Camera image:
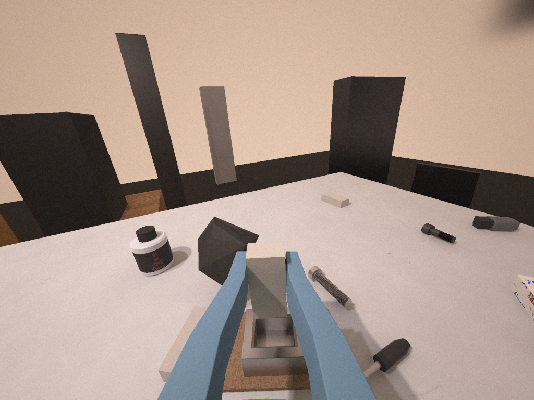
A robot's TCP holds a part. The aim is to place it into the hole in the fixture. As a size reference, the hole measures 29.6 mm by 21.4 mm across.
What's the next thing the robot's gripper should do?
It's lined up and straight, so guide it straight in.

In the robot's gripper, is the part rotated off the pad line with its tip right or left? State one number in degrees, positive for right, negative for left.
4

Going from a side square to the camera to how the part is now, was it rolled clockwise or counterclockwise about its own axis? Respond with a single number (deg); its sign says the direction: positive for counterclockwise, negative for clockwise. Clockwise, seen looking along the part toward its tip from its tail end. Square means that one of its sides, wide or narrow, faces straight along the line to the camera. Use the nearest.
-3
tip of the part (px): [270, 308]
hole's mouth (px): [273, 329]
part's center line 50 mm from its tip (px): [265, 251]
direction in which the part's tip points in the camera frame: [0.06, 0.92, 0.40]
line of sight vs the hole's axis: 33 deg
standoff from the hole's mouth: 23 mm
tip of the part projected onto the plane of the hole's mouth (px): [271, 329]
